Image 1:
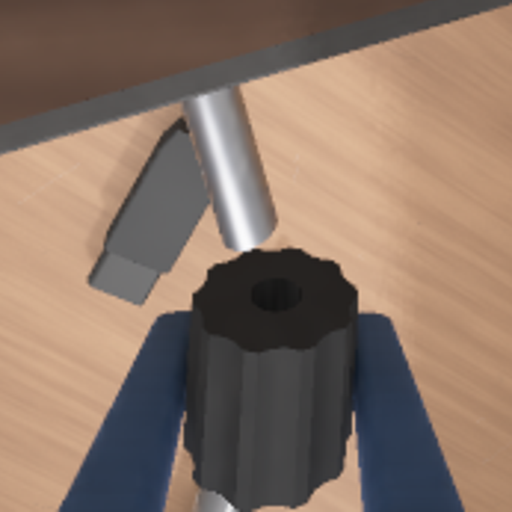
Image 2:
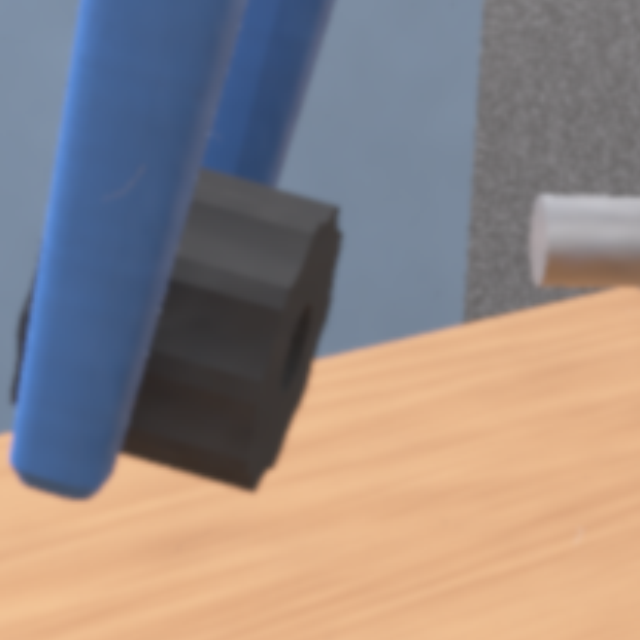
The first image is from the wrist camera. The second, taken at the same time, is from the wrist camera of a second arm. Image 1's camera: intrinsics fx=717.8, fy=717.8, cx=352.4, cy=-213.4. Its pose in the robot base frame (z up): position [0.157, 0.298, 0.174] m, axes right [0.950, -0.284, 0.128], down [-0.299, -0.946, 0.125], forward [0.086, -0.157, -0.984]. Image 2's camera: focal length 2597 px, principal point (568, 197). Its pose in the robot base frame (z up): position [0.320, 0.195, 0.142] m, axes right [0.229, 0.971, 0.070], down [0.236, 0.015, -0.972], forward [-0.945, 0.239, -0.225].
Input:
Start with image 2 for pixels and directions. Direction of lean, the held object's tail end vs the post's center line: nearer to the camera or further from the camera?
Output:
further

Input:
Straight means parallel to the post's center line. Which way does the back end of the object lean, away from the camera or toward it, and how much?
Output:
Away from the camera, 15 degrees.

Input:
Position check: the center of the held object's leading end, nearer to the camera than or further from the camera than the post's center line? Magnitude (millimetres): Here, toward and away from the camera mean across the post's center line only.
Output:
further, 3 mm

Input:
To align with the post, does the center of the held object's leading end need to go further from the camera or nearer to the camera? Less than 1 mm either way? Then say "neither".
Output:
nearer

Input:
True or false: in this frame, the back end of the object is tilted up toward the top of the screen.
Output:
True

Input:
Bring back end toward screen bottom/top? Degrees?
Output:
Toward screen bottom, 15°

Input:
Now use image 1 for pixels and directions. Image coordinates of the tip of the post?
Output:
(249, 227)

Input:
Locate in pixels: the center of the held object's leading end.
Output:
(276, 294)

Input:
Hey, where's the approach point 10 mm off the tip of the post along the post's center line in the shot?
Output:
(270, 299)

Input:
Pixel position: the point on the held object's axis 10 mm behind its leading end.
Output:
(271, 371)

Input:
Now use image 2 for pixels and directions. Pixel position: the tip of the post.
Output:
(538, 240)

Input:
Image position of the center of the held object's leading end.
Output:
(296, 349)

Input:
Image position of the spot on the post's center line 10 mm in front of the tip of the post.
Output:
(406, 237)

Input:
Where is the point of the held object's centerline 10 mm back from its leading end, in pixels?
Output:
(169, 312)

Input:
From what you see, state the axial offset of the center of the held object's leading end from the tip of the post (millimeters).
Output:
18 mm

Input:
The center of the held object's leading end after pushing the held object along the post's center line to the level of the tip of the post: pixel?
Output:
(528, 352)

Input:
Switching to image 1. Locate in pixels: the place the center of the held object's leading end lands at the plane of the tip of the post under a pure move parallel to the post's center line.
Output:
(242, 179)
